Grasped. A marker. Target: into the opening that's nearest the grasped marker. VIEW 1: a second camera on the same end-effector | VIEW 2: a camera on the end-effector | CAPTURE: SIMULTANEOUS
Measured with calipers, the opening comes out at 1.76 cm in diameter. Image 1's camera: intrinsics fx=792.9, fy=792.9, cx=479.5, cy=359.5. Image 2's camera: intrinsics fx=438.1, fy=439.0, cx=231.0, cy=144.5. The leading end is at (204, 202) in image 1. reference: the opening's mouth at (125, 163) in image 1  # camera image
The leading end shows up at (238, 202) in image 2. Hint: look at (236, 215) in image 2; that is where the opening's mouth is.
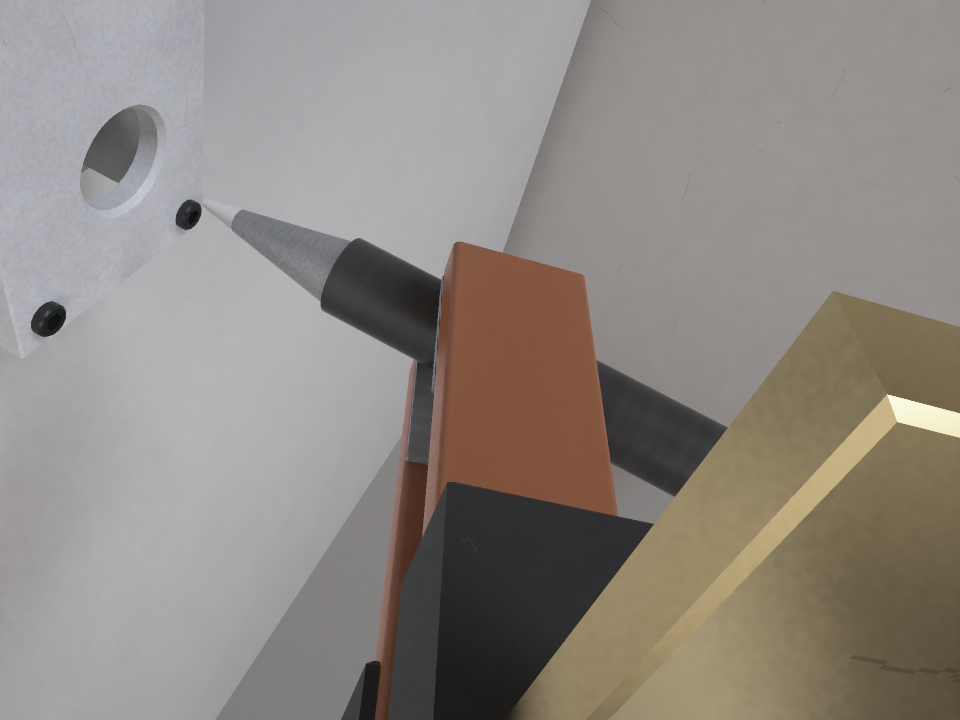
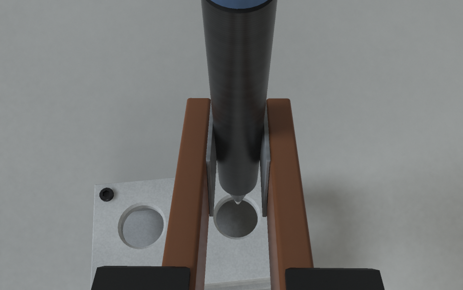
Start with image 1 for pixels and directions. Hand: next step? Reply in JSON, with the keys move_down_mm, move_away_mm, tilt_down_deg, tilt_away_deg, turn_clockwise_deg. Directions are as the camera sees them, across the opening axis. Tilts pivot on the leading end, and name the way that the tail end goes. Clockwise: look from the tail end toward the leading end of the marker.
{"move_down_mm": 0.2, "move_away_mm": -0.8, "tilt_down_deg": 0, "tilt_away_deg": 0, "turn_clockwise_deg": 0}

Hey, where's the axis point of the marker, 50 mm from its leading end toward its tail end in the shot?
(480, 346)

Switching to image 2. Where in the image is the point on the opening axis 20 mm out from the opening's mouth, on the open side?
(237, 199)

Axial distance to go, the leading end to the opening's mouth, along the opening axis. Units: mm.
14.3 mm

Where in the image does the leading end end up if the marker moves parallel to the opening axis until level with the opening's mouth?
(237, 214)

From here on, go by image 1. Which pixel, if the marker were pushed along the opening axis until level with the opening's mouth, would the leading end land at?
(129, 163)
